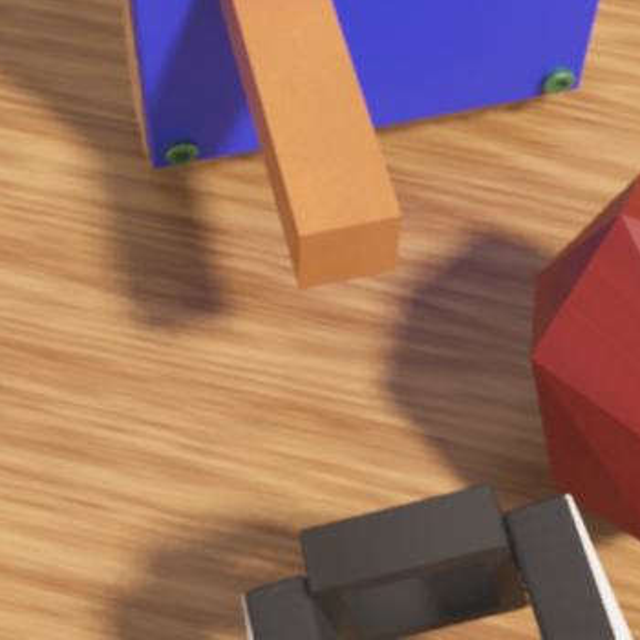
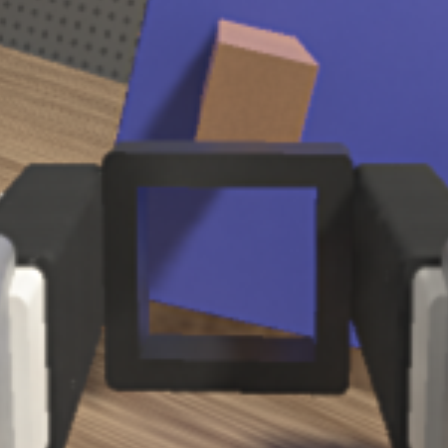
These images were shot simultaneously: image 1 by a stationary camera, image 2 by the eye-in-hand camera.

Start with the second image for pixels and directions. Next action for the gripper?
Swing the held piece's tail end 4° right, pivoting on its leading end. Roll it 14° clockwise, as seen from its tail end. Shift the held piece 0.41 cm right and 1.28 cm up in the image. Then guide it straight on.
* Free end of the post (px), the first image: (349,253)
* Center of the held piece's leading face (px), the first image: (410,539)
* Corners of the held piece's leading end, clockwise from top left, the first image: (296,529), (491,480), (515,548), (337,592)
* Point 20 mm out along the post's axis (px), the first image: (384,370)
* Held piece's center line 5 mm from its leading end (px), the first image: (417,573)
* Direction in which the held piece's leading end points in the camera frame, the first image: [-0.16, -0.82, 0.56]
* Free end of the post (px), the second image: (256,103)
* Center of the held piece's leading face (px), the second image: (231,255)
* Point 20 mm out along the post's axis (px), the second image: (261,122)
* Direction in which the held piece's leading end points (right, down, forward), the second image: [0.06, -0.17, 0.98]
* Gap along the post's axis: 4.01 cm
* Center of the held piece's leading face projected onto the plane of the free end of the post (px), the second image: (229,187)
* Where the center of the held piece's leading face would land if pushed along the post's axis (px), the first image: (340,300)
